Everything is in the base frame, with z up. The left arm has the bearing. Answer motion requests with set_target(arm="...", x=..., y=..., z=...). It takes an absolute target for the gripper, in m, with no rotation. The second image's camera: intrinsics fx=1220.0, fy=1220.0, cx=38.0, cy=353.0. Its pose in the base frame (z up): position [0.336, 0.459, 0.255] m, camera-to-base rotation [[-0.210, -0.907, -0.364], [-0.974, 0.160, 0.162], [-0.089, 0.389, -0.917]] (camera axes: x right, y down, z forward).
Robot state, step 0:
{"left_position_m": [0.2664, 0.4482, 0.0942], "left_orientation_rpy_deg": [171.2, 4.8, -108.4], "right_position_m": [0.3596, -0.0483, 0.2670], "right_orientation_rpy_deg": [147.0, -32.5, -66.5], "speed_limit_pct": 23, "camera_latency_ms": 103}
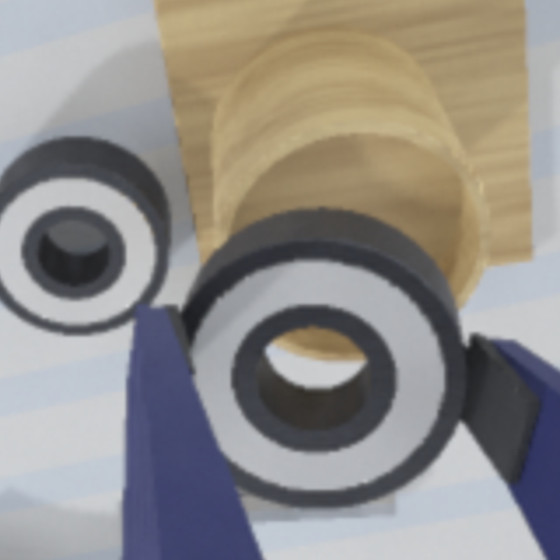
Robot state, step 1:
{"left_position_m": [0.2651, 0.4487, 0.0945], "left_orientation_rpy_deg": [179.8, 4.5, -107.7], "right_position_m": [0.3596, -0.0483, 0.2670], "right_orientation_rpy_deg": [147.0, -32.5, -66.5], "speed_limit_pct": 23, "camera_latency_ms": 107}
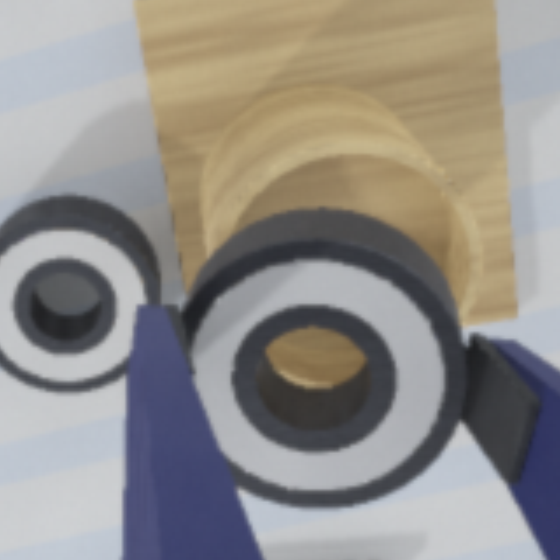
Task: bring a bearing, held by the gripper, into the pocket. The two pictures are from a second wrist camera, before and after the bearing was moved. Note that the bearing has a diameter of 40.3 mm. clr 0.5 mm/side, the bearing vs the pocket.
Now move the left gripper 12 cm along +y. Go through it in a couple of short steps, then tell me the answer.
Now at [0.2651, 0.4487, 0.0945]
Move by [0.0000, 0.1200, 0.0000]
x: 0.2651 + 0.0000 = 0.2651
y: 0.4487 + 0.1200 = 0.5687
z: 0.0945 + 0.0000 = 0.0945
Answer: set_target(arm="left", x=0.2651, y=0.5687, z=0.0945)

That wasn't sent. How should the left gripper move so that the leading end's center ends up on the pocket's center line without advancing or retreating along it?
set_target(arm="left", x=0.2635, y=0.4407, z=0.0945)

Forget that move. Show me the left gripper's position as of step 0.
[0.2664, 0.4482, 0.0942]

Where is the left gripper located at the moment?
[0.2651, 0.4487, 0.0945]
